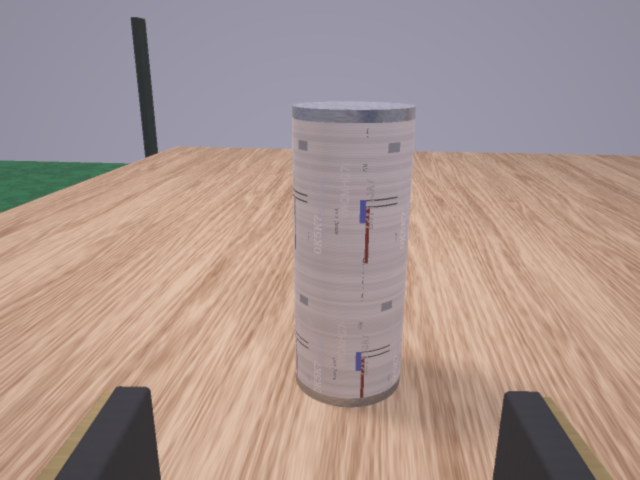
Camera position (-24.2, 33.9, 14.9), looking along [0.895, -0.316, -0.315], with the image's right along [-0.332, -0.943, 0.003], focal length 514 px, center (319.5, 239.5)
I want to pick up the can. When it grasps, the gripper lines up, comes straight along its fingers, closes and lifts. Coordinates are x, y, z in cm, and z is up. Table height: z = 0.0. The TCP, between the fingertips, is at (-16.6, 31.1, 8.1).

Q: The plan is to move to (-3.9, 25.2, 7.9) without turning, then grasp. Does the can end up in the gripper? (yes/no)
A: yes
